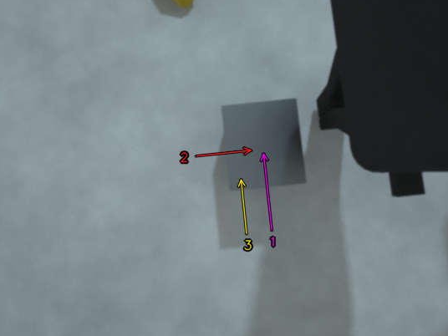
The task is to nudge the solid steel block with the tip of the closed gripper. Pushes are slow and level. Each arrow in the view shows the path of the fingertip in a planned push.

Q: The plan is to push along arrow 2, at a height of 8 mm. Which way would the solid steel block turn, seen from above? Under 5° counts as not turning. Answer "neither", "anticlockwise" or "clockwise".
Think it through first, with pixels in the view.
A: The push goes from [196, 156] to [250, 150].
In the view, it goes mostly right.
The center of mass is at [262, 147].
The push's line passes through the center of mass.
Pushing right, through the center of mass, slides it with almost no turn.
Answer: neither
